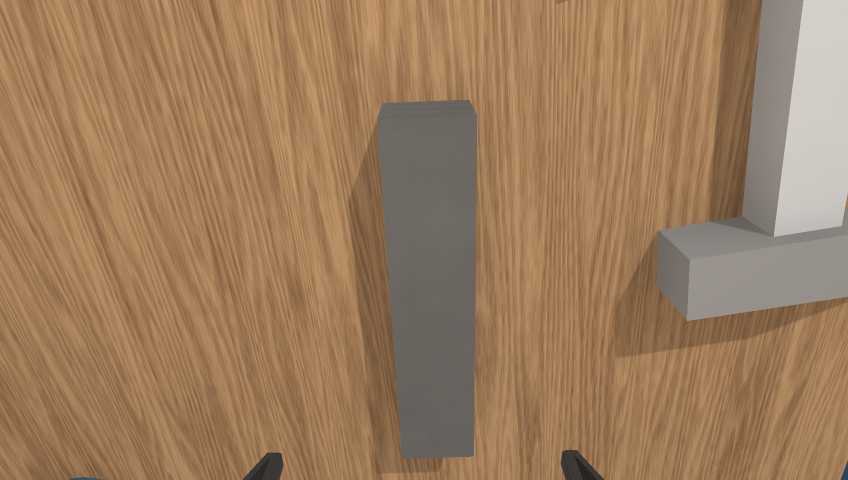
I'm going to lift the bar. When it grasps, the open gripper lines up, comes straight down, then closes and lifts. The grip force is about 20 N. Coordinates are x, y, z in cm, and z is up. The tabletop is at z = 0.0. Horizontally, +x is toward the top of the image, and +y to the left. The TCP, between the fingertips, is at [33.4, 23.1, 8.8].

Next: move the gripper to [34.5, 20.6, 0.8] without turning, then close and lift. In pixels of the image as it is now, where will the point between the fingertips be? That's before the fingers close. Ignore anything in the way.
[478, 288]

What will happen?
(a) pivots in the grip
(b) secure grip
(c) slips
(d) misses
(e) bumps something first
b
